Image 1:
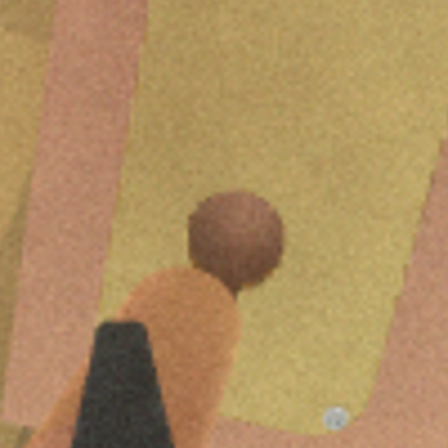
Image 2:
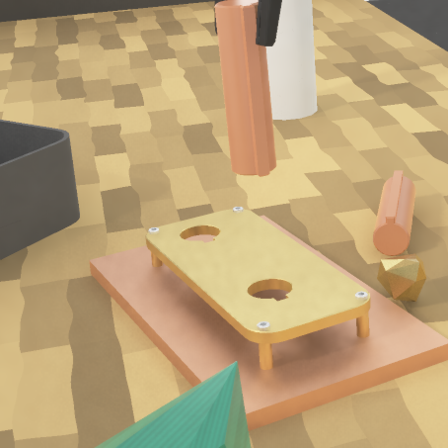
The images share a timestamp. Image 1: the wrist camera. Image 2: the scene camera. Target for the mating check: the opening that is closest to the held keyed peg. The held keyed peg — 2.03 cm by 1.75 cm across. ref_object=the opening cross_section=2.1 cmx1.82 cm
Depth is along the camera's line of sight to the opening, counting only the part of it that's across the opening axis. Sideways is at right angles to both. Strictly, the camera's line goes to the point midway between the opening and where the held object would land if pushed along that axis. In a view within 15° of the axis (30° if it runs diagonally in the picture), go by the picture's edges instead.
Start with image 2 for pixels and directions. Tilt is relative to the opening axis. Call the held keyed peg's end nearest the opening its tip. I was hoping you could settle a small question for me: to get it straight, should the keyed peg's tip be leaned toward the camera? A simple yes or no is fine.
No
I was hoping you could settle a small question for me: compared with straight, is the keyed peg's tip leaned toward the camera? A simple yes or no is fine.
Yes
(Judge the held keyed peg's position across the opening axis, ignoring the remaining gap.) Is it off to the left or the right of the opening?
left
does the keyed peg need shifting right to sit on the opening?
yes
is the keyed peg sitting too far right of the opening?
no
